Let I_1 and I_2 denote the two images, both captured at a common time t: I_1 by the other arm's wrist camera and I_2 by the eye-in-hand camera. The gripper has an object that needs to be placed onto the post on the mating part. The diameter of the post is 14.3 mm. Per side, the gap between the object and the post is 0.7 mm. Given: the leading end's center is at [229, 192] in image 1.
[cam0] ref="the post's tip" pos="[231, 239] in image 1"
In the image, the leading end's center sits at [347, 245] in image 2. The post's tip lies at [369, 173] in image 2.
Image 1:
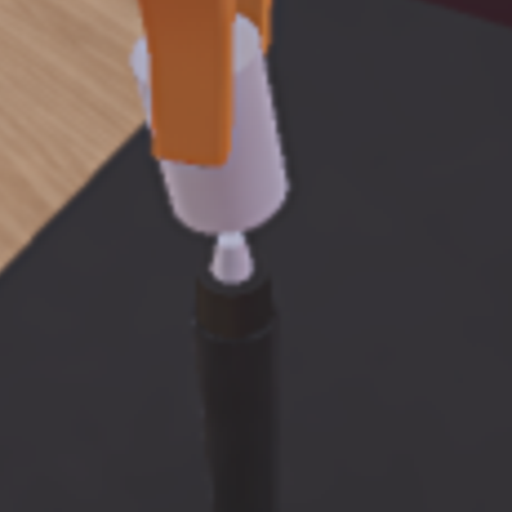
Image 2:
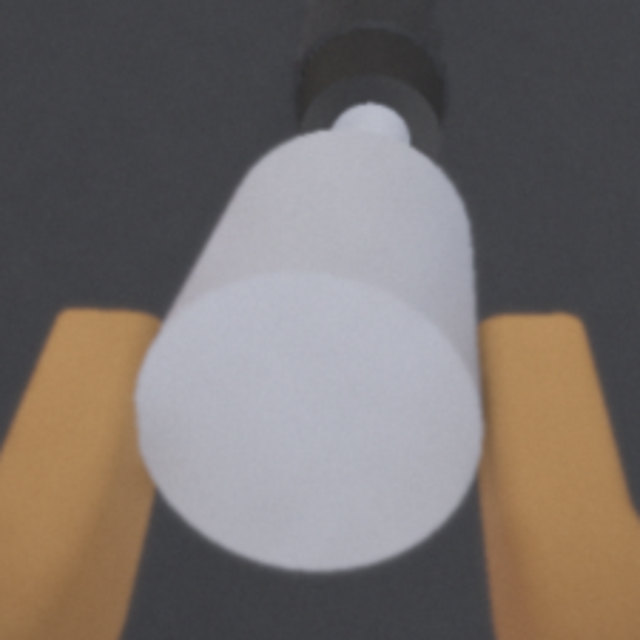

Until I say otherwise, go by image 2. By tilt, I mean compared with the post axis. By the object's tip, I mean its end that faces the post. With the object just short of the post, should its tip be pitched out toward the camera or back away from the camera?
Out toward the camera
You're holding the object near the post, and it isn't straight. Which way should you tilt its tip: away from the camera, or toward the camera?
toward
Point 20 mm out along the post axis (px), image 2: [367, 291]
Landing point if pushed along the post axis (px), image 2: [351, 178]
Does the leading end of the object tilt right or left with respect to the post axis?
Right
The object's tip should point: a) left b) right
a
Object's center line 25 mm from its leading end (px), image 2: [314, 395]
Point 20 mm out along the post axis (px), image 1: [227, 150]
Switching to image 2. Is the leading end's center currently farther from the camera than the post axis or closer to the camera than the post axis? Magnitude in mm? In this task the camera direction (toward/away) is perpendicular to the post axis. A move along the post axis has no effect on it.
0 mm
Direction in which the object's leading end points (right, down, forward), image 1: [0.11, 0.69, 0.71]
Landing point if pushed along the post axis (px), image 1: [231, 245]
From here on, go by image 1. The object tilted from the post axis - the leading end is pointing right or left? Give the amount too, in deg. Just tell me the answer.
Right, 8°
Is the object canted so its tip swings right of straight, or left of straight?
Right
